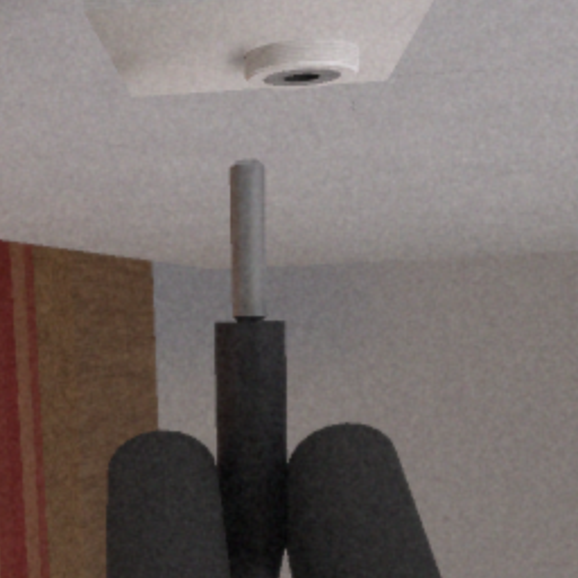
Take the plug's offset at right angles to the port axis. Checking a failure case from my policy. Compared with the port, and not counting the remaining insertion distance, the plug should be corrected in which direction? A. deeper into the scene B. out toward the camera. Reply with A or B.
A
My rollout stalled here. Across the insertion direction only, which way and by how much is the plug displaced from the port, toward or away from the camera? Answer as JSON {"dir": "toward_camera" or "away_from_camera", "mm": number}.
{"dir": "toward_camera", "mm": 11.0}
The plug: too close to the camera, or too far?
Too close
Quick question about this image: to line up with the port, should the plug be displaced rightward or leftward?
It should be displaced rightward.
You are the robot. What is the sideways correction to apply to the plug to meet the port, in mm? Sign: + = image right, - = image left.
+6.6 mm
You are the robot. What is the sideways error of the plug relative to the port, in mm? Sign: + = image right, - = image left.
-6.6 mm
